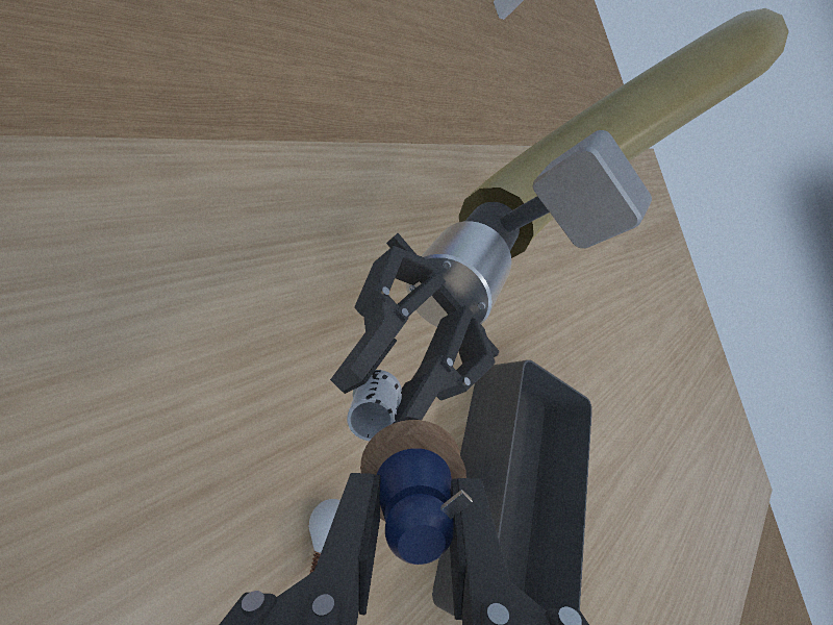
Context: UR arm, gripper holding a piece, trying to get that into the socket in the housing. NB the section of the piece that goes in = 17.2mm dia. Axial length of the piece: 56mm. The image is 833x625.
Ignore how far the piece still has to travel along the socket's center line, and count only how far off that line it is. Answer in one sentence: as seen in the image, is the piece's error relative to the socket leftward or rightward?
Its error is rightward.

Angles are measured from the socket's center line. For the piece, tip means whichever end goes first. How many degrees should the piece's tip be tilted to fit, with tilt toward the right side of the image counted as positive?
6°

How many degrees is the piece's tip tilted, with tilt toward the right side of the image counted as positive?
-6°
